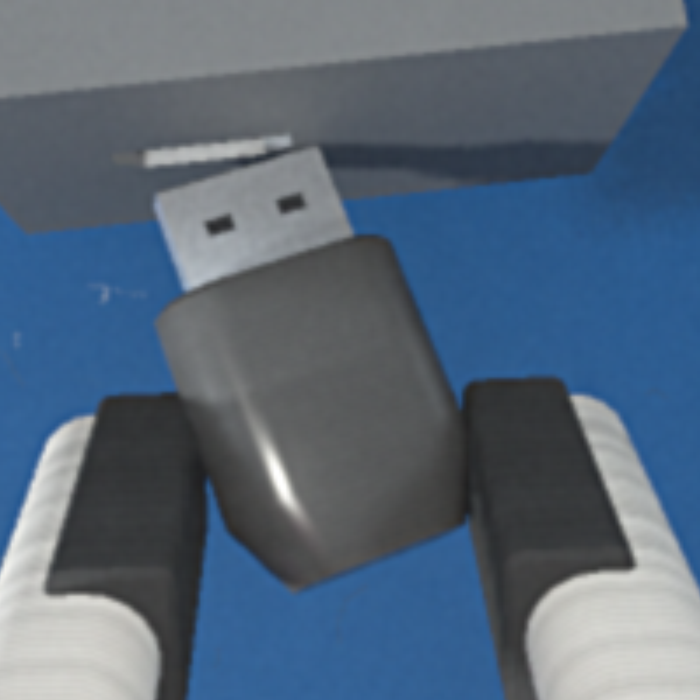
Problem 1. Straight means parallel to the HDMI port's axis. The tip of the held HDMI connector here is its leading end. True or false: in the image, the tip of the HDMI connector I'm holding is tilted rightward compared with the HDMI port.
False

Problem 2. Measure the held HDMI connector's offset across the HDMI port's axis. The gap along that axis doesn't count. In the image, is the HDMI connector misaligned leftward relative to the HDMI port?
No

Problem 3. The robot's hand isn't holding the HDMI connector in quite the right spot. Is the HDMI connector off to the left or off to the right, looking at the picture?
It's off to the right.

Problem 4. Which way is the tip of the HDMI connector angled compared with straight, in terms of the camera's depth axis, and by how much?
Away from the camera, 5°

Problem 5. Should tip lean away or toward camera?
toward

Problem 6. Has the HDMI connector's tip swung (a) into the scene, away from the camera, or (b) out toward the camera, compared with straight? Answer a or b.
a
